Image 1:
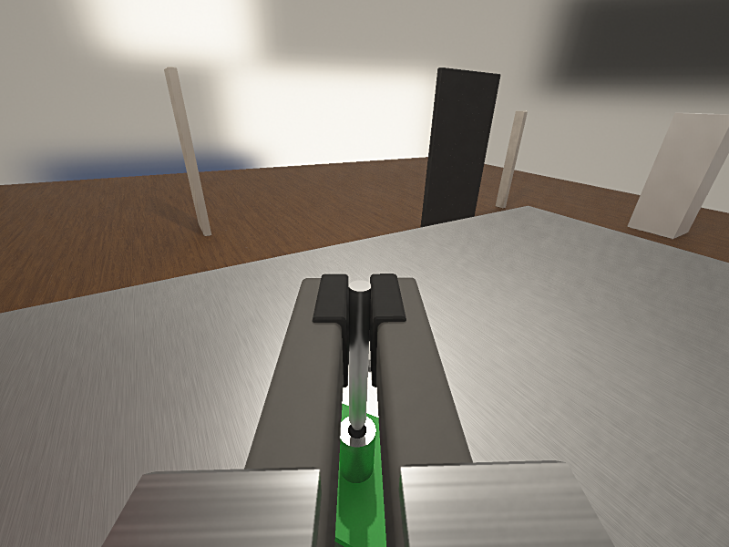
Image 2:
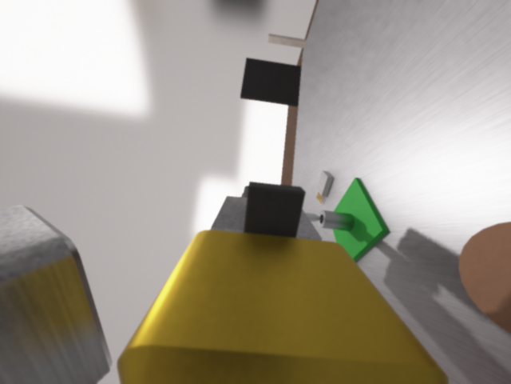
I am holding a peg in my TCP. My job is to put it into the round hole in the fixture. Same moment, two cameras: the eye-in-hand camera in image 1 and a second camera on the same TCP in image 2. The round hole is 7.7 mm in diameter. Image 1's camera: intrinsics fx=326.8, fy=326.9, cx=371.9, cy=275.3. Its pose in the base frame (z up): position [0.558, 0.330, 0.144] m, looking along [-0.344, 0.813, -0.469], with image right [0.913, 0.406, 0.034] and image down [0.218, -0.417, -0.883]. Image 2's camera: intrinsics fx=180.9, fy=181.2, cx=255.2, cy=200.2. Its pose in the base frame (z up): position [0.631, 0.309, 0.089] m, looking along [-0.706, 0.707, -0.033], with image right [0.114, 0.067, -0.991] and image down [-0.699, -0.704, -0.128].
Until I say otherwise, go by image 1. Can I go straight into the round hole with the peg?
Yes. It's lined up and straight, so push it straight in.
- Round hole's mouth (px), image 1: (357, 430)
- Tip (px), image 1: (357, 426)
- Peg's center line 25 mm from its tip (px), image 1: (358, 380)
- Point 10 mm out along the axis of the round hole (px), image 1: (357, 412)
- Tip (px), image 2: (318, 218)
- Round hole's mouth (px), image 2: (321, 218)
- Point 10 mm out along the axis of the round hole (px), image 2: (309, 217)
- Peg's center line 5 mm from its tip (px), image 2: (313, 217)
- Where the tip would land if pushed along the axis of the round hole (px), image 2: (321, 218)
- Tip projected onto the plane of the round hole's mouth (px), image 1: (357, 429)
